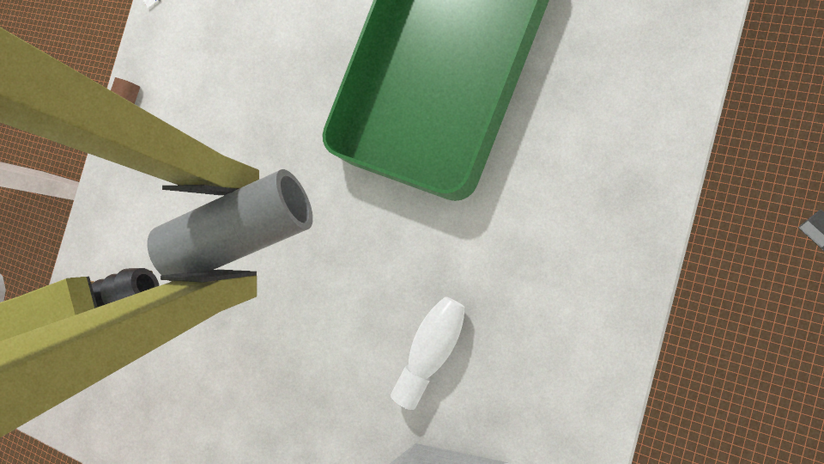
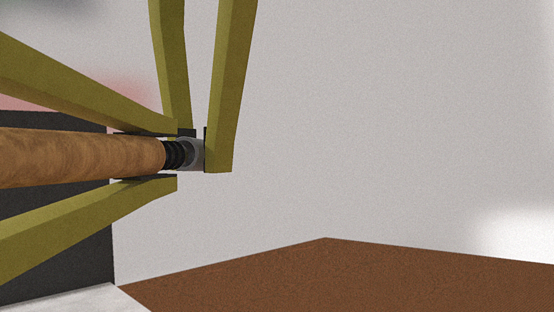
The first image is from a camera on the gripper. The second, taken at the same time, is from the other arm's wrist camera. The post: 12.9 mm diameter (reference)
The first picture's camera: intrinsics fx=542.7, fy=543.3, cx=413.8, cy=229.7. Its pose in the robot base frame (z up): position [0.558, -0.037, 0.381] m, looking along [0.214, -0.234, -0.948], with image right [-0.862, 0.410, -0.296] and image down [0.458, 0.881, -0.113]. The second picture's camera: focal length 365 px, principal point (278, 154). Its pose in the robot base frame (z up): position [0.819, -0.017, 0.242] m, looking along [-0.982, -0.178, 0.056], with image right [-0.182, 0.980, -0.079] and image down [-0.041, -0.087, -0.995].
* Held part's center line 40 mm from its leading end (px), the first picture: (292, 200)
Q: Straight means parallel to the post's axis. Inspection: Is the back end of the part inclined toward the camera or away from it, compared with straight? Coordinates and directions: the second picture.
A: The back end is inclined 2.2° away from the camera.
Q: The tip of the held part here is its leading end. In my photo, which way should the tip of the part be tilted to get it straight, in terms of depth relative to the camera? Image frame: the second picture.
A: Away from the camera
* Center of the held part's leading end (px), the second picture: (183, 153)
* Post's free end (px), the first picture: (145, 284)
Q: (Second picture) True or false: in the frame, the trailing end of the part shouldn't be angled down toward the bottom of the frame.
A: True
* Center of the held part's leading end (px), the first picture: (170, 254)
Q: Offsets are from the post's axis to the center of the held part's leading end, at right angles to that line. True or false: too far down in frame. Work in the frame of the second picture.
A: False
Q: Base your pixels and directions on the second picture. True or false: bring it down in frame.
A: True
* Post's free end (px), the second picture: (178, 155)
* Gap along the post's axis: 11 mm
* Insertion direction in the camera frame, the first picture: [-0.90, 0.33, 0.28]
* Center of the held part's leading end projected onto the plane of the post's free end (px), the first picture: (139, 267)
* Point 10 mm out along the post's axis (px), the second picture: (190, 154)
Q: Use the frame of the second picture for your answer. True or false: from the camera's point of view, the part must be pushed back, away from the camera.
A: False
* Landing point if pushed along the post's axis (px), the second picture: (169, 153)
